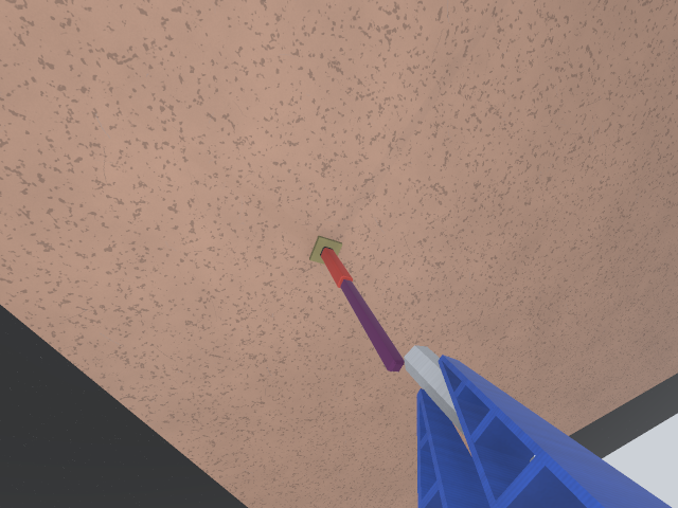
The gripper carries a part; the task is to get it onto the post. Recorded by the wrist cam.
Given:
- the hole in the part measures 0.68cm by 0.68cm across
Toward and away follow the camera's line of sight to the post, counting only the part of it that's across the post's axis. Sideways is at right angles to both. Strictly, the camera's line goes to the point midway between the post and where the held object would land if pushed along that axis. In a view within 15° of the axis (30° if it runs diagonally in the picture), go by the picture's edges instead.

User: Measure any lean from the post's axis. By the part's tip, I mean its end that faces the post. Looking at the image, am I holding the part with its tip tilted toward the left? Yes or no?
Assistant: Yes
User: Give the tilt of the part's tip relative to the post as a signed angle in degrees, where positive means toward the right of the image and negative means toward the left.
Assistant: -7.9°
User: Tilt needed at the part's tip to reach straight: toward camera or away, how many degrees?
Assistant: Toward, 6.1°
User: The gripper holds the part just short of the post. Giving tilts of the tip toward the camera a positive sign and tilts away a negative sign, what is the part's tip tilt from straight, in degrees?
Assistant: -6.1°
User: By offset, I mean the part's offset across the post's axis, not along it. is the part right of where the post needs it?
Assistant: yes
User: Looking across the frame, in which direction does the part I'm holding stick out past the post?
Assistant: To the right.
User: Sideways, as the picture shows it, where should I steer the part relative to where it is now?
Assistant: Further left
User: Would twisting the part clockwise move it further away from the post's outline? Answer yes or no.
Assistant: Yes
